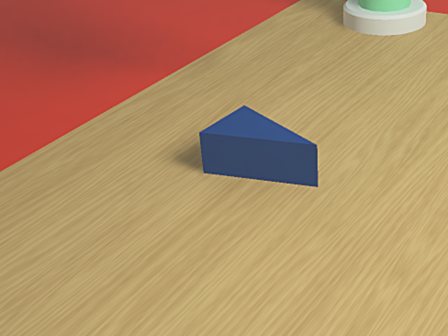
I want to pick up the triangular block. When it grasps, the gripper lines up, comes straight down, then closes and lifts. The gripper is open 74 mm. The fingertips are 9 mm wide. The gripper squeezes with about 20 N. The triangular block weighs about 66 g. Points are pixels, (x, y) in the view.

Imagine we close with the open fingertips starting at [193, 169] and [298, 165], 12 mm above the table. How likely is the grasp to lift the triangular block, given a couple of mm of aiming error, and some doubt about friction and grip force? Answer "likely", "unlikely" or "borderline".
unlikely
